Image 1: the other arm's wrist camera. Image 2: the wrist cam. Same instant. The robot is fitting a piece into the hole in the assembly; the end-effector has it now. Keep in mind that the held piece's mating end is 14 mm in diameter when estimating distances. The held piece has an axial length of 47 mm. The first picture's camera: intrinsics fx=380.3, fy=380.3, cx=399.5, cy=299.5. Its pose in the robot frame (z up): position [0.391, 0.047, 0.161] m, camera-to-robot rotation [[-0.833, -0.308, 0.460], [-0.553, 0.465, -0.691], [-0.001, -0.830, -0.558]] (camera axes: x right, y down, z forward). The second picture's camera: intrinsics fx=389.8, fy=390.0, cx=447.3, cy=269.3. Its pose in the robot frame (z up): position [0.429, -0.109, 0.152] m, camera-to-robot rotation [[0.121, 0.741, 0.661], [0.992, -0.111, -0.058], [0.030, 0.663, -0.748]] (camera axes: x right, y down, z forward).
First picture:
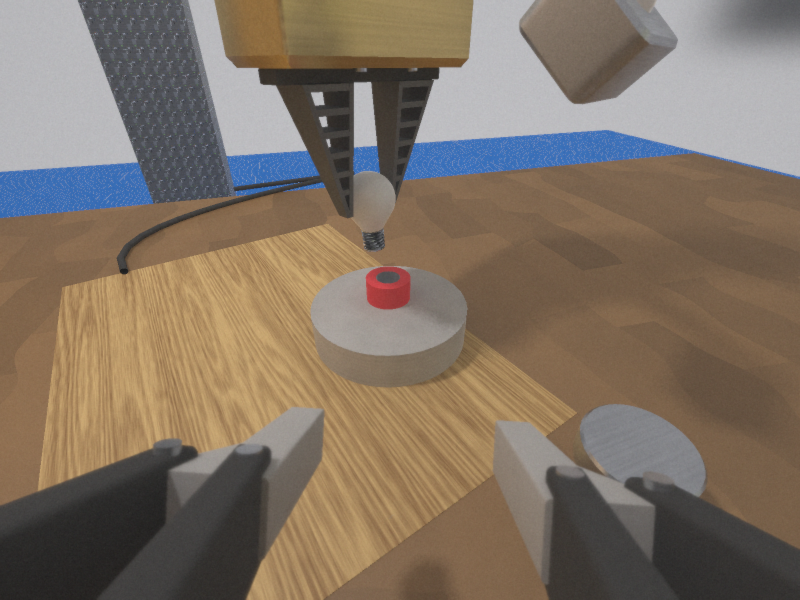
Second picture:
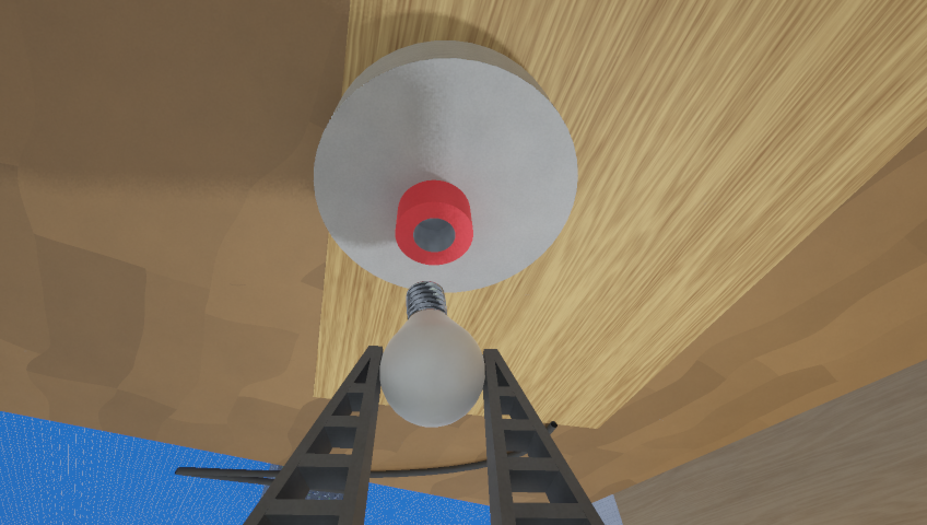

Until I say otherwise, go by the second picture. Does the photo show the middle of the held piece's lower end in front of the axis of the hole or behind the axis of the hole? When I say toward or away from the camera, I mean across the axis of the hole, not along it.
Behind
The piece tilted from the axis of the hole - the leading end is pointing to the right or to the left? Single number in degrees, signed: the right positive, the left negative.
-5
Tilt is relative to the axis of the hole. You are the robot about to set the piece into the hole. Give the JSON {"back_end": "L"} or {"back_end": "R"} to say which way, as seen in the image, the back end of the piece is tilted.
{"back_end": "R"}
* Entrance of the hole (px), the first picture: [388, 277]
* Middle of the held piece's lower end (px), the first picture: [374, 247]
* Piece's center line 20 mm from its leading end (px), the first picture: [371, 217]
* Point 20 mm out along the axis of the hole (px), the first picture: [387, 248]
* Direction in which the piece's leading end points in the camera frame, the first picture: [0.06, 0.79, 0.61]
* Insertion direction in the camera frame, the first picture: [0.00, 0.83, 0.56]
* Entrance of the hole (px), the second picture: [434, 235]
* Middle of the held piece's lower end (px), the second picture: [425, 294]
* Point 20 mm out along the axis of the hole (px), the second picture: [434, 272]
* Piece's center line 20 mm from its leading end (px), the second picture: [429, 338]
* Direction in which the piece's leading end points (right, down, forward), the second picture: [-0.11, -0.66, 0.74]
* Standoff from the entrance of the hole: 1.50 cm
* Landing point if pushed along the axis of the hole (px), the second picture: [425, 266]
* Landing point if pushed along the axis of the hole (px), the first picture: [375, 267]
